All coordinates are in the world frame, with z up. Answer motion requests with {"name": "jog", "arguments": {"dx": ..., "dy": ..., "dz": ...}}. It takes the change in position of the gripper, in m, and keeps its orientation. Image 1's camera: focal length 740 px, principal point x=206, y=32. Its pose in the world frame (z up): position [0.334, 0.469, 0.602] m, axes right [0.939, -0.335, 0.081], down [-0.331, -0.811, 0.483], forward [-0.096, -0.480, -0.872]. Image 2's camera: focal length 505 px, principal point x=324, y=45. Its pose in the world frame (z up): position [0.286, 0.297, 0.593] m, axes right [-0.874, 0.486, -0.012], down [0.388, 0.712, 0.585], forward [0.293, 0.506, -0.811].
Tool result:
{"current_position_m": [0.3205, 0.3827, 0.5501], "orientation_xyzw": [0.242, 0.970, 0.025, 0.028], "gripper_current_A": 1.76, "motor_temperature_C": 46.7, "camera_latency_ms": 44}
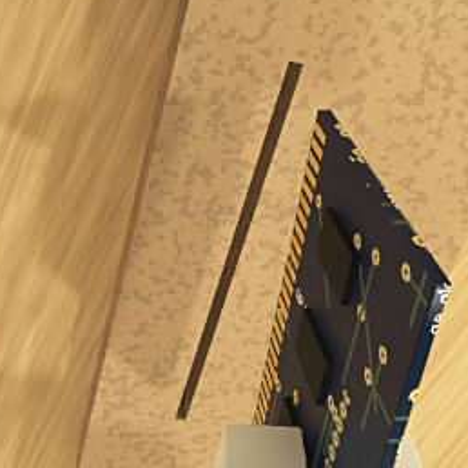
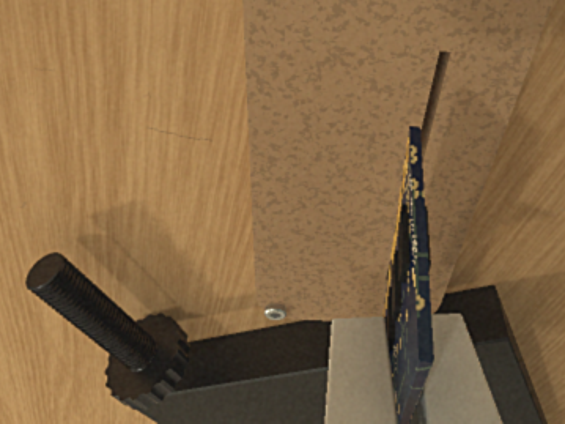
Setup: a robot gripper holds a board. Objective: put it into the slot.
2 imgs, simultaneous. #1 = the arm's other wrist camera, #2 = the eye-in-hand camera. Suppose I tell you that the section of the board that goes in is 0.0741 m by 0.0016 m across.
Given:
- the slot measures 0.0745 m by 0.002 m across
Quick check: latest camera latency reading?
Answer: 44 ms
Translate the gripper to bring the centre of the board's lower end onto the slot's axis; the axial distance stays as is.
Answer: {"name": "jog", "arguments": {"dx": -0.0040, "dy": 0.0025, "dz": 0.0000}}
